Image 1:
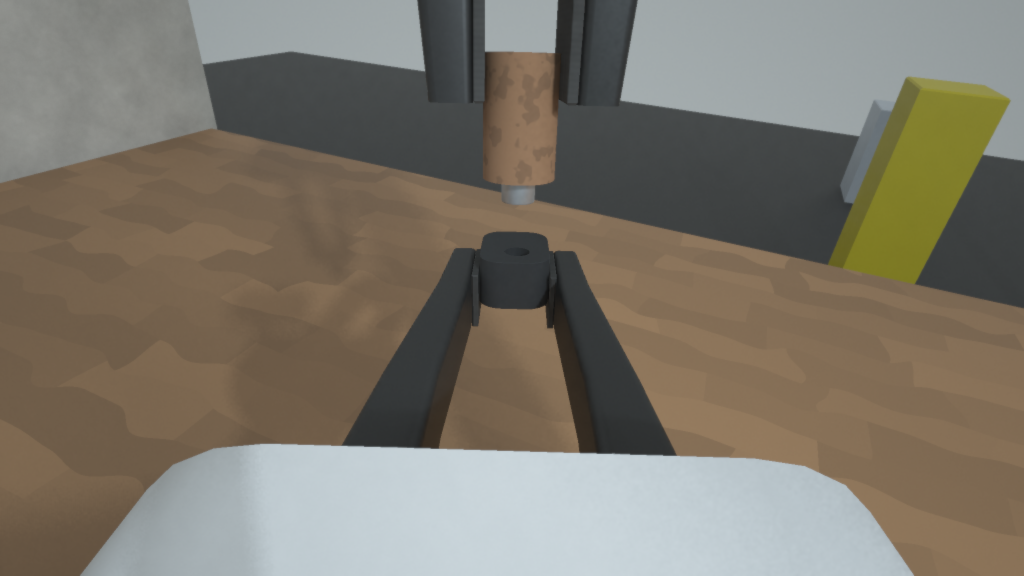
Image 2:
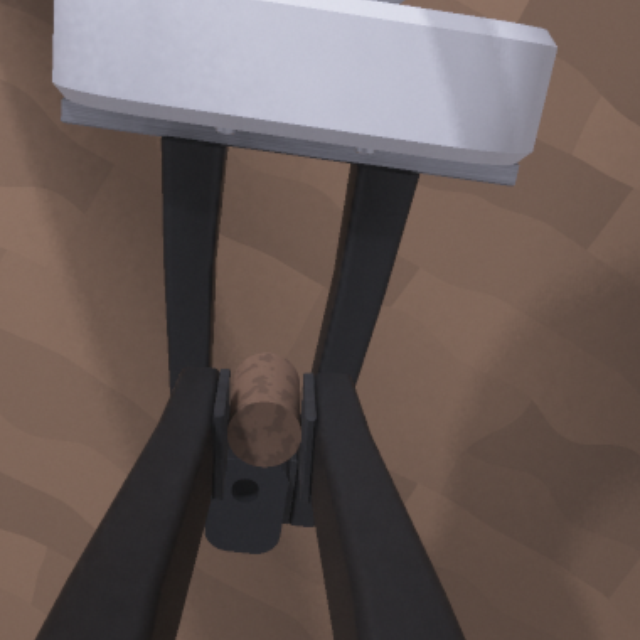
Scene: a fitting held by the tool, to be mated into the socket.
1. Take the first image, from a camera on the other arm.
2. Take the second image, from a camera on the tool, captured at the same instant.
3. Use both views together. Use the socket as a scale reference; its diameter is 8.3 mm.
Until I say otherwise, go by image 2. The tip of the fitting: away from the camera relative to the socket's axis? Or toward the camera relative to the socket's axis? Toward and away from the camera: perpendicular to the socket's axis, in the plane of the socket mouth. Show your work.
Image 2: tip at x=266, y=374, socket at x=245, y=490
Image 1: tip at x=517, y=201, socket at x=517, y=251
Let g be the gap along the axis, d the offset away from image 2's camera, and s the offset to the right in image 2
s ≈ 3.8 mm
In image 2 it looks -27.8 mm out along the axis: 0.53 g + 0.85 d - 0.01 s = -27.8
In image 1 it looks 11.1 mm out along the axis: 0.94 g + 0.33 d - 0.02 s = 11.1
Solving: g = 29.9 mm, d = -51.3 mm
So: toward
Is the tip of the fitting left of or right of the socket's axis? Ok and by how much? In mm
3.8 mm right
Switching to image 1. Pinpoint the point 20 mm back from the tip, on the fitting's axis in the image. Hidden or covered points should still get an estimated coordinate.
x=520, y=105
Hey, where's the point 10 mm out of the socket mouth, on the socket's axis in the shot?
x=518, y=222
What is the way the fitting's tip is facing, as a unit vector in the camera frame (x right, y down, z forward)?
[-0.03, 0.92, 0.39]
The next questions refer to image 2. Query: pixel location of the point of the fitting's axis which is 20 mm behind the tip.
x=265, y=413
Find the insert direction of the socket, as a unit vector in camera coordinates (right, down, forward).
[0.00, -0.49, 0.87]
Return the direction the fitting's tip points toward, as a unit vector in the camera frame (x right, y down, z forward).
[0.00, -0.49, 0.87]
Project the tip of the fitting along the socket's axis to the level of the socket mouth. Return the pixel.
x=268, y=327
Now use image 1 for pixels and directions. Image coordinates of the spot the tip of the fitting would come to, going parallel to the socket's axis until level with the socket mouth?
x=514, y=322
